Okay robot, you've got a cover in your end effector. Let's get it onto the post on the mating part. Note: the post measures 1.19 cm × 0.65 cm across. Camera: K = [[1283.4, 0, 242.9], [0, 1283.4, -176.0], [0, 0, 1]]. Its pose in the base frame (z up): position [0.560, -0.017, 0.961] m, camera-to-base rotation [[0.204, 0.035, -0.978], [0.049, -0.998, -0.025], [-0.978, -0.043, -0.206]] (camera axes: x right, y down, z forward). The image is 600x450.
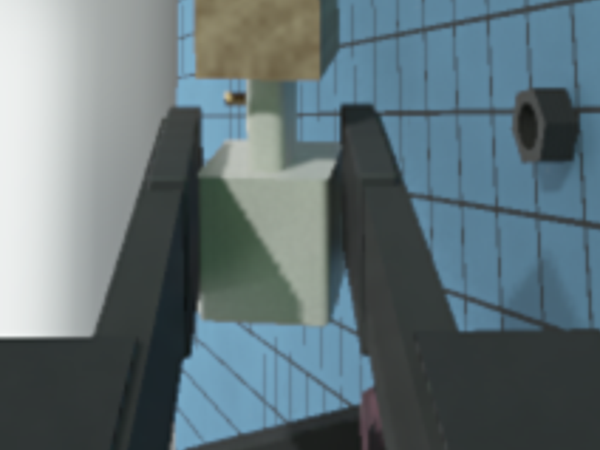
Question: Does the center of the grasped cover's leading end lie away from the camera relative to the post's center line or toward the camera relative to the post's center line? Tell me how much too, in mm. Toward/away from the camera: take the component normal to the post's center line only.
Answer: 1.3 mm away
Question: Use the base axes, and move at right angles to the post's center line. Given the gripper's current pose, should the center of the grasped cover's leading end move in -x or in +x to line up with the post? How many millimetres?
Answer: 5.1 mm +x
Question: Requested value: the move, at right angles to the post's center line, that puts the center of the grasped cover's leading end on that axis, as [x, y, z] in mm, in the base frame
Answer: [5.1, 1.1, -13.8]
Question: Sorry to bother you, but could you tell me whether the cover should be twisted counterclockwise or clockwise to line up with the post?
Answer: Counterclockwise
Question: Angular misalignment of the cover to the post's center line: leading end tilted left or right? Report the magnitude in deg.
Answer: 0°
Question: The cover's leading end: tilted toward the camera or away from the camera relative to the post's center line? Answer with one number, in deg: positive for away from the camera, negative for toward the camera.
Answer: 0
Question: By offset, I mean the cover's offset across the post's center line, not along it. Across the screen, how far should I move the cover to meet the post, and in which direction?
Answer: 14.7 mm to the right
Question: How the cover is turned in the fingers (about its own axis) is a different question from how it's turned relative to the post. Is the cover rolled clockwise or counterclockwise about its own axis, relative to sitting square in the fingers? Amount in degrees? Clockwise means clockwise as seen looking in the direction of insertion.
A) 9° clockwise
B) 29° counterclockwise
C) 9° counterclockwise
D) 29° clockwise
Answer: A
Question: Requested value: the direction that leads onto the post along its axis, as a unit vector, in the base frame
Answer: [0.07, -1.00, -0.06]
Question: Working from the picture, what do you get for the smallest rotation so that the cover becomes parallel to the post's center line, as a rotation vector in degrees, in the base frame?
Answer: [0, 0, 0]
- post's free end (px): (387, 399)
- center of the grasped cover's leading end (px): (275, 295)
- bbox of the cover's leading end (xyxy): [197, 266, 345, 328]
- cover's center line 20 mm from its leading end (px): (273, 146)
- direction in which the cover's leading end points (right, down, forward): [0.01, 1.00, -0.03]
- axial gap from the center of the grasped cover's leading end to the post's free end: 13.2 mm
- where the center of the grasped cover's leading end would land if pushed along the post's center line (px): (277, 394)
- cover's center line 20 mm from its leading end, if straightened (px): (272, 146)
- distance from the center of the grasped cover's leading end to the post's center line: 14.7 mm
